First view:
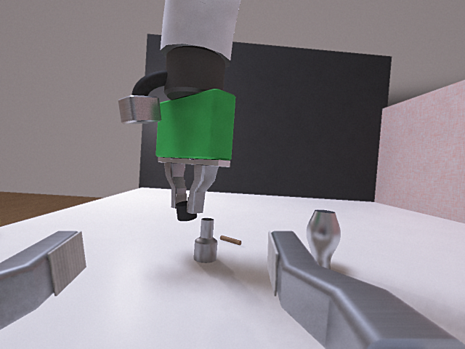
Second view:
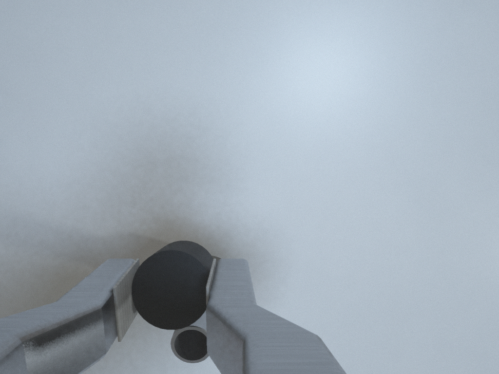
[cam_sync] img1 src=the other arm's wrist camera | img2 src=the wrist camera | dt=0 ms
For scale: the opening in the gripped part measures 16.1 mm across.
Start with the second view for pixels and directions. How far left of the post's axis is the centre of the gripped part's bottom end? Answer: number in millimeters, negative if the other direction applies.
9.7

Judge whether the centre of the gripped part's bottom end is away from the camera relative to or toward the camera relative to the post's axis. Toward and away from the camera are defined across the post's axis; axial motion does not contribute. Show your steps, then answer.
The second view: leading end at (183, 273), post at (191, 345)
The first view: leading end at (187, 218), post at (207, 219)
Let g be the gap along the axis, d the offset away from the second view's camera, and s the offset to the right in the second view
s ≈ -9.7 mm
In the second view it looks -18.4 mm out along the axis: 0.63 g + 0.78 d + 0.05 s = -18.4
In the first view it looks 0.2 mm out along the axis: 0.98 g + 0.08 d + 0.2 s = 0.2
Solving: g = 4.3 mm, d = -26.5 mm
So: toward

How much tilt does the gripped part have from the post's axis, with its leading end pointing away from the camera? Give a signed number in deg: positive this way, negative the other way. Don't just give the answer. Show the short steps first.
Leading end at (183, 273)
10 mm back along its center line: (176, 283)
If it were straight, that would be at (176, 290)
The difference has a component of 6.6 px toward the camera
At about 3.32 px/mm, that's 6.6 / 3.32 = 2.0 mm
Its rear end leans asin(2.0 / 10) = 12° that way, so its leading end points away from the camera
So: 12

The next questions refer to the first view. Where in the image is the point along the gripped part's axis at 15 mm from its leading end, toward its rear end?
(185, 204)

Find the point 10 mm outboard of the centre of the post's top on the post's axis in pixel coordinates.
(208, 210)

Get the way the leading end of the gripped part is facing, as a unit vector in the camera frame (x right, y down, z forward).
[0.09, 0.98, 0.17]

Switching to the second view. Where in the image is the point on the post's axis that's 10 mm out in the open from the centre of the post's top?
(186, 367)

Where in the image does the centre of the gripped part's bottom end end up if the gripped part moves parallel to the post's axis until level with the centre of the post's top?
(186, 267)

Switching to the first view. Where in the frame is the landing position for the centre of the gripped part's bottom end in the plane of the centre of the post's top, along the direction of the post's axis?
(187, 222)
